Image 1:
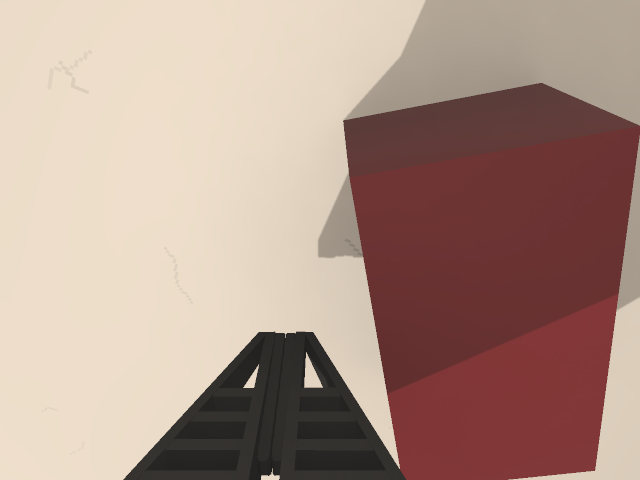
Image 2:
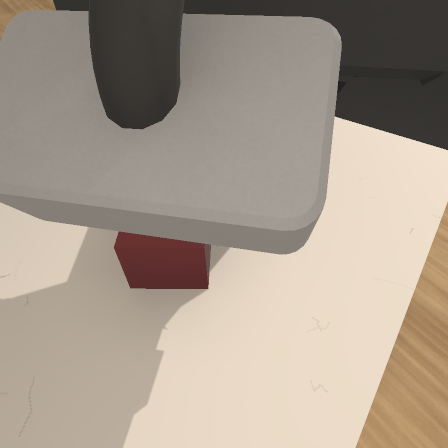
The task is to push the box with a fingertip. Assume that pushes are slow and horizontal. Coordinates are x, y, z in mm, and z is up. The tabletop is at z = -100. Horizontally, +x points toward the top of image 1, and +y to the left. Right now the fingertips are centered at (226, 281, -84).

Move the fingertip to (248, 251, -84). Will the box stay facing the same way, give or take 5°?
No.

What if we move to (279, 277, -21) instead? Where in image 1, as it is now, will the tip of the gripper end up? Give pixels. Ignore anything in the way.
(221, 345)

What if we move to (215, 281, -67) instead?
(281, 439)

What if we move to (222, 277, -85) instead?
(308, 349)
